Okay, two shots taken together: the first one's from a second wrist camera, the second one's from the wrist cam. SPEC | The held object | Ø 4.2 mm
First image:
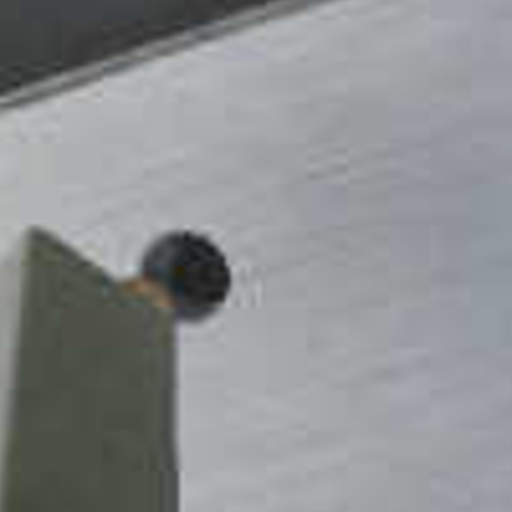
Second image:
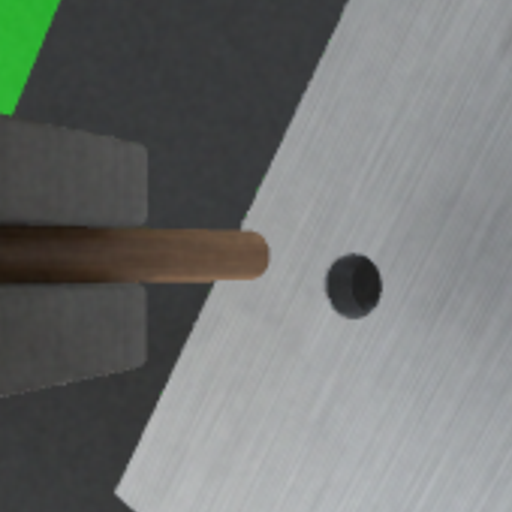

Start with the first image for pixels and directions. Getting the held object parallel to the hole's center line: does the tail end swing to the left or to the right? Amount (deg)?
Unclear from this view: somewhere between 6° left and 25° right. I'd look again from closer, or from another side.
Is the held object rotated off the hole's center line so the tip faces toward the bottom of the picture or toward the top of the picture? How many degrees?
Can't tell exactly from this view: probably between 15° up and 16° down. I'd look again from closer, or from another side.
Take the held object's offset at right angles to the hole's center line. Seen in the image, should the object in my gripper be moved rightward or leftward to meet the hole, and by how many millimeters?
Leftward, 2 mm
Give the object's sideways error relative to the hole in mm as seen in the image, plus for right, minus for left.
+2 mm
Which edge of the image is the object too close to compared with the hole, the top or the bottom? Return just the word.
top
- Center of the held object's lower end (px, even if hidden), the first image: [139, 309]
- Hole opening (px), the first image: [184, 277]
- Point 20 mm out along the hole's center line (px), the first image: [93, 360]
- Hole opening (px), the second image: [352, 285]
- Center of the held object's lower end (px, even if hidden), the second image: [252, 255]
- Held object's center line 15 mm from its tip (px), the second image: [141, 255]
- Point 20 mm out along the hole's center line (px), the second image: [228, 289]
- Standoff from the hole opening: 16 mm
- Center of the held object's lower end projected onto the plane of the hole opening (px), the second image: [351, 255]
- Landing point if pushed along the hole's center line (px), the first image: [209, 245]
